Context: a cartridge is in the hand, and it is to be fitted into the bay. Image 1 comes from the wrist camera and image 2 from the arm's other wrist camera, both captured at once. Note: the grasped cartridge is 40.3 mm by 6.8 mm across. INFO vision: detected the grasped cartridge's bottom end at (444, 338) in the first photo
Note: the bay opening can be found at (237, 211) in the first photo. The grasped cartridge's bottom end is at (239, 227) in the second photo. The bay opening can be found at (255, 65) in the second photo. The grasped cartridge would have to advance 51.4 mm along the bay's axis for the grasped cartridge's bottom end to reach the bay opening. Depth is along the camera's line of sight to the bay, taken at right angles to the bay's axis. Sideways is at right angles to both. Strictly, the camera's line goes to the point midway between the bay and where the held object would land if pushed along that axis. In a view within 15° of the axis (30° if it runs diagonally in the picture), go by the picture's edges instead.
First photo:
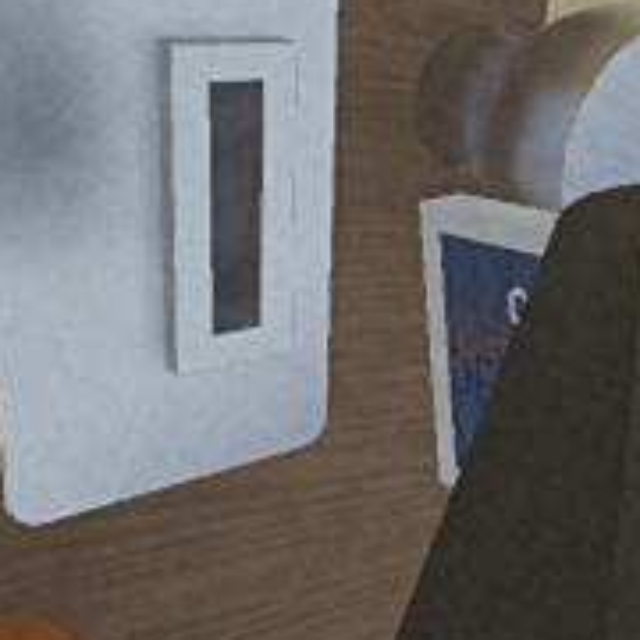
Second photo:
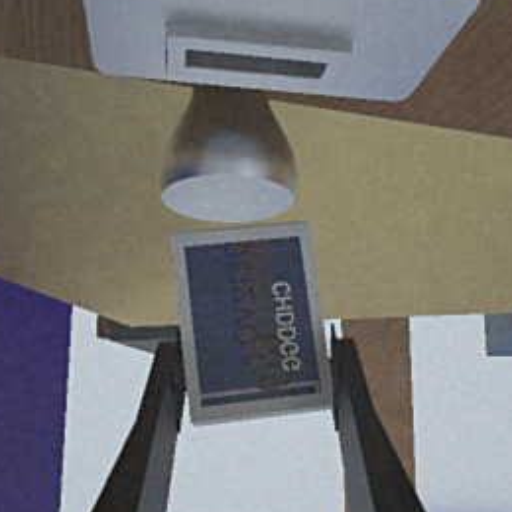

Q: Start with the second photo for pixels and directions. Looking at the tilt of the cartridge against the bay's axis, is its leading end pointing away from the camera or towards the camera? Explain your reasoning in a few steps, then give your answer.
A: If it were straight, the cartridge would be seen about 72° from end-on
It's seen about 73° from end-on
Its back end leans 73 - 72 = 1° away from the camera, so its leading end points towards the camera
Final answer: Towards
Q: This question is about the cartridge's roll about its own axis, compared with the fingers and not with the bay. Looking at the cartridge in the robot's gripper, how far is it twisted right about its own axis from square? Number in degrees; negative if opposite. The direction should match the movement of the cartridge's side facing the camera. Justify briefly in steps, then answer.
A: Across its leading end, its midline runs from (174, 233) to (302, 222)
Square in the fingers, that would run from (175, 235) to (303, 220)
So it's rolled about 7° right
Final answer: 7
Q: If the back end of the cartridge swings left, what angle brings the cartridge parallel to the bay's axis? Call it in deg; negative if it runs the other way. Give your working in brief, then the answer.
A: Leading end at (239, 227)
50 mm back along its center line: (260, 399)
If it were straight, that would be at (237, 400)
The difference has a component of 23.5 px right
At about 3.58 px/mm, that's 23.5 / 3.58 = 6.6 mm
Its back end leans asin(6.6 / 50) = 8° that way, so its leading end points left
Final answer: 8
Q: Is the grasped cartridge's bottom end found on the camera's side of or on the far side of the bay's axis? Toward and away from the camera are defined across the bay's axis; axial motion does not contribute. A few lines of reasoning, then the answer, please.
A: The second photo: leading end at (239, 227), bay at (255, 65)
The first photo: leading end at (444, 338), bay at (237, 211)
Let g be the gap along the axis, d the offset away from the second photo's camera, and s the offset to the right in the second photo
s ≈ -4.5 mm
In the second photo it looks 44.3 mm out along the axis: 0.85 g + 0.53 d + 0.01 s = 44.3
In the first photo it looks 2.4 mm across the axis (down is positive): -0.65 d - 0.76 s = 2.4
Solving: g = 51.2 mm, d = 1.6 mm
Final answer: Far side
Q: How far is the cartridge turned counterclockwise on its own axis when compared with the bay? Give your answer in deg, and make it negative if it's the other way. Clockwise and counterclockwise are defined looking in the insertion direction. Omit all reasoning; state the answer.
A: 3
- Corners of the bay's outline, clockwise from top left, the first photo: (210, 82), (263, 80), (262, 326), (213, 336)
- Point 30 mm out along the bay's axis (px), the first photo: (343, 266)
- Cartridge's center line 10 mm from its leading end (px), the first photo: (491, 354)
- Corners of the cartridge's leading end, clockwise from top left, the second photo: (174, 231), (303, 220), (301, 224), (174, 235)
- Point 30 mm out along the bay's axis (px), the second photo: (255, 157)
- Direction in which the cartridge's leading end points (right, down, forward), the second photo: [-0.12, -0.98, 0.15]
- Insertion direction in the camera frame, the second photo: [0.01, -0.98, 0.18]
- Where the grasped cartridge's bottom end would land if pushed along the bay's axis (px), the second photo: (241, 67)
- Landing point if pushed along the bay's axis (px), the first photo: (250, 234)
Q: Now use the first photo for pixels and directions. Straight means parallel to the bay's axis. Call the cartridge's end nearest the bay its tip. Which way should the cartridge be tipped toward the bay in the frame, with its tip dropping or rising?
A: rising
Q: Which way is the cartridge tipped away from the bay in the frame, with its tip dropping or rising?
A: dropping
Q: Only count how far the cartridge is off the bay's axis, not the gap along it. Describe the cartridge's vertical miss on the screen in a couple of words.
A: Too far down
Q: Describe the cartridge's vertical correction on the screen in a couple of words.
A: Move it up
